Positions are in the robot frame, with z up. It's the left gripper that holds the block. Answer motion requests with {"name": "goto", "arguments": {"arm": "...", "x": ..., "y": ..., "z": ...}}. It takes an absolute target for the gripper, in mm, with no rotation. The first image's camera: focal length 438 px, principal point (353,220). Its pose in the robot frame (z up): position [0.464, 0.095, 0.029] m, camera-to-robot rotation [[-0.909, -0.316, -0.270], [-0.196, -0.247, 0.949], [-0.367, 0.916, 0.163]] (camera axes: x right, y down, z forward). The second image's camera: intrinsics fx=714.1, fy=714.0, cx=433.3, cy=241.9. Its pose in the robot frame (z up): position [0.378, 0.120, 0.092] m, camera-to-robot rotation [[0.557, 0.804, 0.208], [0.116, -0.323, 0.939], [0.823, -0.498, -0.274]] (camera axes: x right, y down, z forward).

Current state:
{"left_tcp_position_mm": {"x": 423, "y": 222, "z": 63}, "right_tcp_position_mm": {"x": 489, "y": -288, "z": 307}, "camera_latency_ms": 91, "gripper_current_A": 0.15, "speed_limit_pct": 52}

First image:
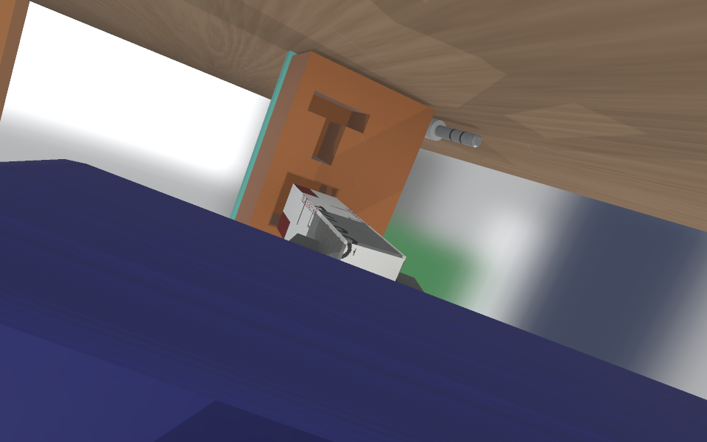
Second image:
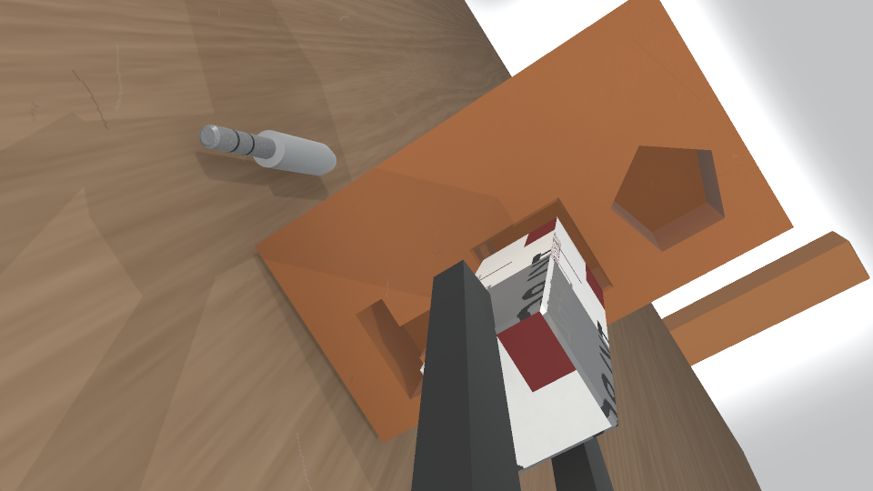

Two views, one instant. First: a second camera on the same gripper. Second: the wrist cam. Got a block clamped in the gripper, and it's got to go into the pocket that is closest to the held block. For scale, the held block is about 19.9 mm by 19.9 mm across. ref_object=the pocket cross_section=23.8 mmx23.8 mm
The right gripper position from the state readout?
{"x": 489, "y": -288, "z": 307}
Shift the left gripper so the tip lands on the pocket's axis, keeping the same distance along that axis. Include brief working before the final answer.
Now at {"x": 423, "y": 222, "z": 63}
Move by {"x": 0, "y": 0, "z": -1}
x: 423 + 0 = 423
y: 222 + 0 = 222
z: 63 - 1 = 62
Answer: {"name": "goto", "arguments": {"arm": "left", "x": 423, "y": 222, "z": 62}}
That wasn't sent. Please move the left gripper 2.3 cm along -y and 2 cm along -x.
{"name": "goto", "arguments": {"arm": "left", "x": 403, "y": 199, "z": 63}}
